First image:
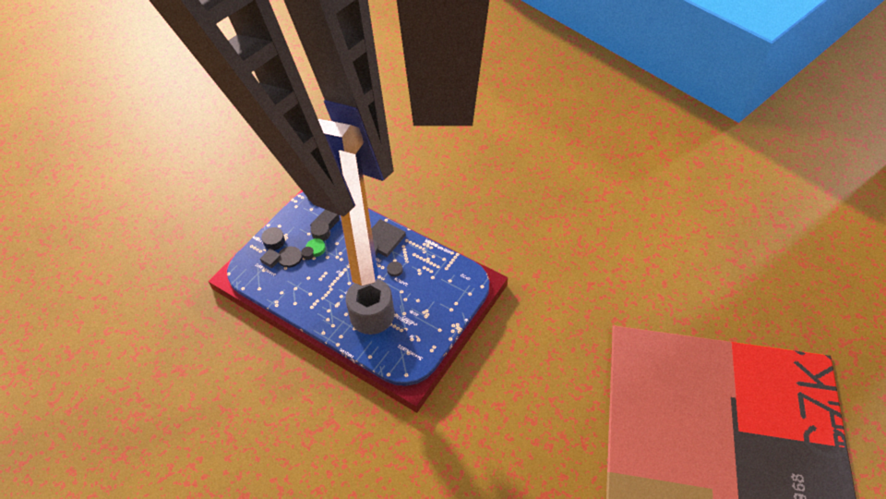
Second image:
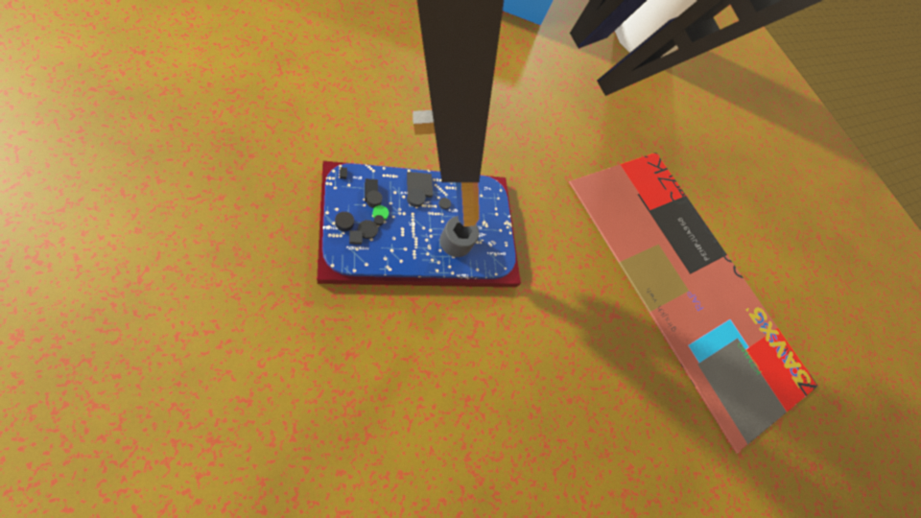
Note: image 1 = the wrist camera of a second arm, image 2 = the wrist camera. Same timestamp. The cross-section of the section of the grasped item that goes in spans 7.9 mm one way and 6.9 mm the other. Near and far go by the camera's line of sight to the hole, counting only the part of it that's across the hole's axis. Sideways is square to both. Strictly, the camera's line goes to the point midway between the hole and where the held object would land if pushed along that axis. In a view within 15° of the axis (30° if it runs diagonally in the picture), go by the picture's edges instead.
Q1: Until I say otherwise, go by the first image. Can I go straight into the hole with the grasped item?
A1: No. Tilt the grasped item's tail end 25° to the near side, pivoting on its lower end. Roll it 5° counterclockwise, as seen from its tail end. Then slide it straight in.
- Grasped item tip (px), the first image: [365, 279]
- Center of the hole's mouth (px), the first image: [368, 296]
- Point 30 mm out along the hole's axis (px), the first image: [356, 233]
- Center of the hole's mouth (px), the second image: [462, 230]
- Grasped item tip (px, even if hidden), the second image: [468, 220]
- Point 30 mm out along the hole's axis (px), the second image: [487, 190]
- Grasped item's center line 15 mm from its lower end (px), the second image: [467, 190]
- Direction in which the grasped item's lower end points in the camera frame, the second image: [0.05, 0.65, 0.76]
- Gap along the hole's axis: 8.4 mm
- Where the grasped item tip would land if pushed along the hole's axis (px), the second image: [462, 230]
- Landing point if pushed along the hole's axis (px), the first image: [368, 296]
